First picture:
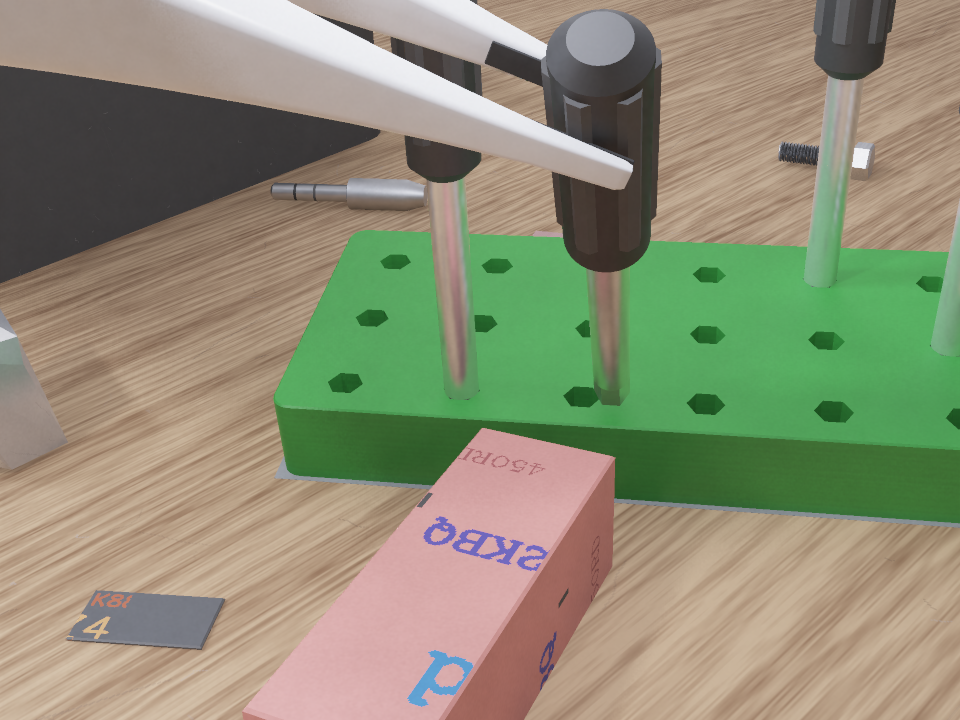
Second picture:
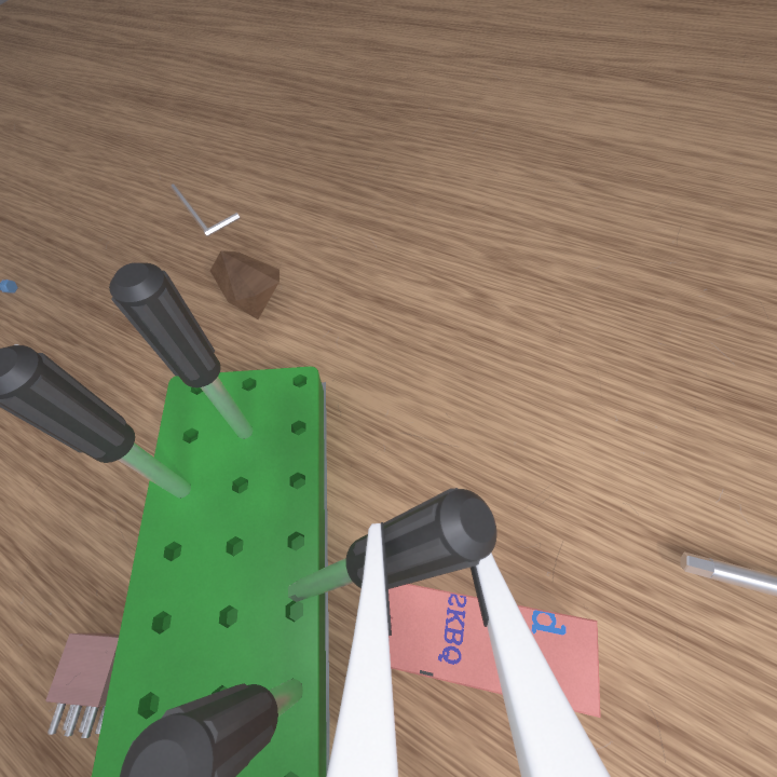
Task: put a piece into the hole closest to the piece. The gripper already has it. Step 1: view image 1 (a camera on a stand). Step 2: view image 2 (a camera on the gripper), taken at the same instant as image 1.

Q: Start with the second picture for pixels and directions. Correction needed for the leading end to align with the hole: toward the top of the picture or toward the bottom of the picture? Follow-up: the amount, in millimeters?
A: Down, 7 mm
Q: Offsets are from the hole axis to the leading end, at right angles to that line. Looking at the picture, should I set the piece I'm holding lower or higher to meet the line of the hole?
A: lower
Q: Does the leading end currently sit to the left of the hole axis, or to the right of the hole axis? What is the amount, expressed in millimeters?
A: 0 mm
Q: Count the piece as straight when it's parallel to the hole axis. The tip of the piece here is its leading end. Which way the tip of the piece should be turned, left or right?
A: It should be turned to the right.
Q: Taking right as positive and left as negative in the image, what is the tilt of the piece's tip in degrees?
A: -29°
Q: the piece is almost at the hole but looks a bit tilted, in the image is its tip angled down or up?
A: its tip is angled down.
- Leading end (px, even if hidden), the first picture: [612, 391]
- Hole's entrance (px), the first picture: [581, 396]
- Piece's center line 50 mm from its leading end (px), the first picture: [608, 288]
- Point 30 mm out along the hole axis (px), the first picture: [581, 288]
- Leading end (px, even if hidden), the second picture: [296, 591]
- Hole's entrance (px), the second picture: [294, 610]
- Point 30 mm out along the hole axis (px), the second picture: [278, 607]
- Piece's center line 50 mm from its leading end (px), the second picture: [342, 573]
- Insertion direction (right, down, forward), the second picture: [0.00, 0.49, 0.87]
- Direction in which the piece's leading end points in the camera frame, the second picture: [-0.48, 0.47, 0.74]
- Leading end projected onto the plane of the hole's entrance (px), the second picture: [297, 592]
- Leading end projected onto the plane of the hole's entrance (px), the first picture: [611, 401]
